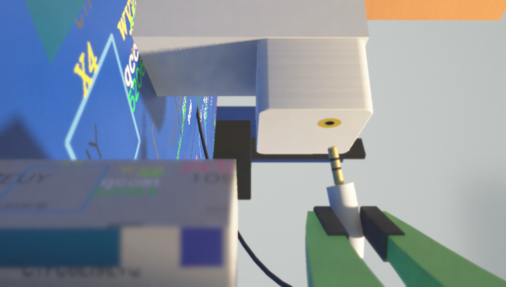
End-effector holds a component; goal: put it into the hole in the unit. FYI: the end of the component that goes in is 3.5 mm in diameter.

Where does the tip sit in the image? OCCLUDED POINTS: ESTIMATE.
(331, 146)

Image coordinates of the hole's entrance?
(329, 123)

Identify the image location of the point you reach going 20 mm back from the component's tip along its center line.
(342, 201)

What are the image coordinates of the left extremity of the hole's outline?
(324, 123)

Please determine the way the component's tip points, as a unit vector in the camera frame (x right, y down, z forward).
[-0.18, -0.98, 0.10]

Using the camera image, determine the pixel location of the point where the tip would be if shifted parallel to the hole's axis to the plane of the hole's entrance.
(329, 121)

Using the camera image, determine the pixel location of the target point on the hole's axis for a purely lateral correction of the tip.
(331, 147)

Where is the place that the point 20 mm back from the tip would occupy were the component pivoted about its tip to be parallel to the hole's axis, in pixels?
(336, 200)

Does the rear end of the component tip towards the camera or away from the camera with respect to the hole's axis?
away

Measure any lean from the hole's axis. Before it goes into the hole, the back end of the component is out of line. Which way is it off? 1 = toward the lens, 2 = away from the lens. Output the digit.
2

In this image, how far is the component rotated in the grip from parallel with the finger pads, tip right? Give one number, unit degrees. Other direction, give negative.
-10

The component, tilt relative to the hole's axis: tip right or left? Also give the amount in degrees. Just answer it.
7° left

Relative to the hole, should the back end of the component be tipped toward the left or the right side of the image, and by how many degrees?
Toward the left side, 7 degrees
